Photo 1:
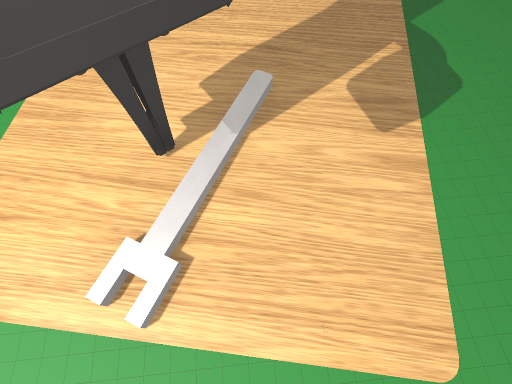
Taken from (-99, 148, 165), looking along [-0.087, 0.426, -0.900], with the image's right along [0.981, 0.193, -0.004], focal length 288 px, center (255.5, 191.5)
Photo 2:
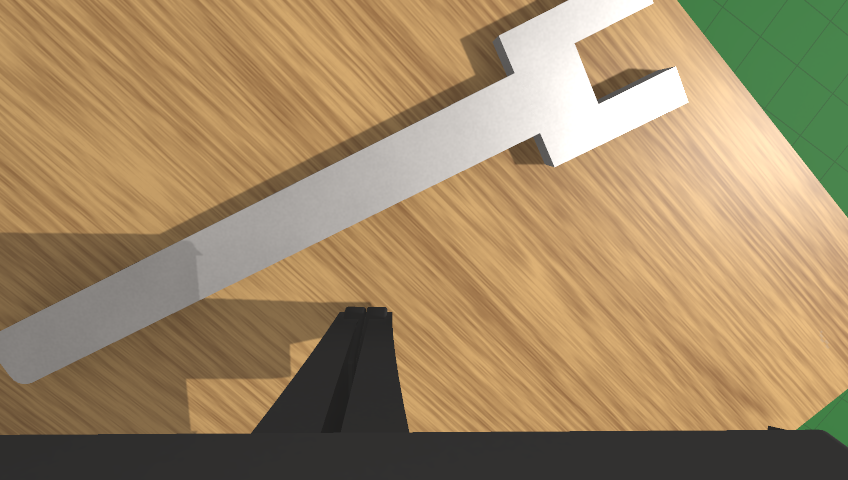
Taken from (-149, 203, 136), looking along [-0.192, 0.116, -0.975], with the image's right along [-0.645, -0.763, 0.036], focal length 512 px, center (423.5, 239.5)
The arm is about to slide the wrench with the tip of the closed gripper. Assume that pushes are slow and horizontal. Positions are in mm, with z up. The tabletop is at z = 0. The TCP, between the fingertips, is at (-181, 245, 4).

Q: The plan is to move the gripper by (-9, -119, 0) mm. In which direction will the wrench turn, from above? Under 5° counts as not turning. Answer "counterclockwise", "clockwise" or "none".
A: none
